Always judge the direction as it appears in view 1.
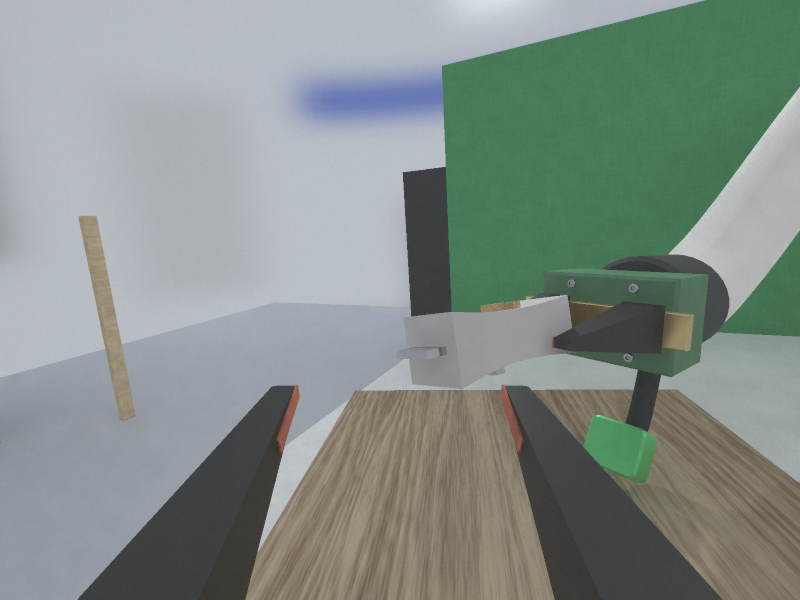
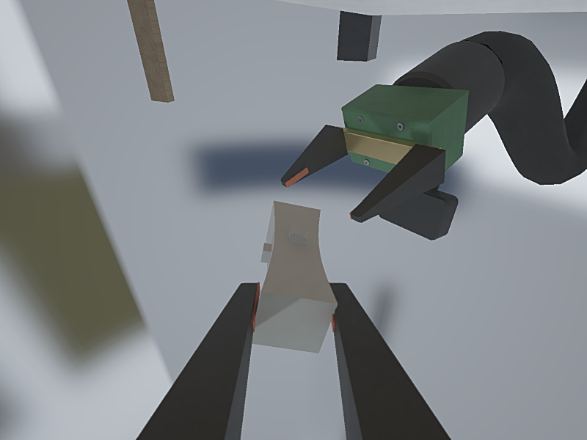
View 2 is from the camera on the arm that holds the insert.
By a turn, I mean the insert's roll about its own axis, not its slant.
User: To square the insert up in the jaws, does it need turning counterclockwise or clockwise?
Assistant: clockwise
